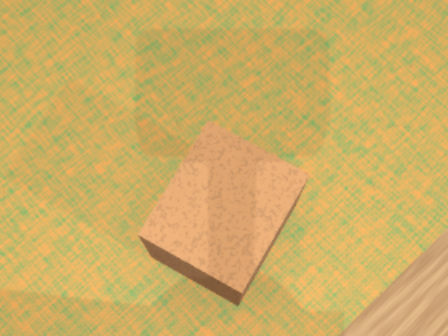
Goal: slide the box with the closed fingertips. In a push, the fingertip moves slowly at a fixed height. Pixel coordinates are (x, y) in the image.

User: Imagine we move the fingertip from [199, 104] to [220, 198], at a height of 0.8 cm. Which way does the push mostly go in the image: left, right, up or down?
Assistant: down

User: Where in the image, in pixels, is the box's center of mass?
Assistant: [224, 219]

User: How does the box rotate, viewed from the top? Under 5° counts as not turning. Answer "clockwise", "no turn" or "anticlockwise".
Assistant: no turn
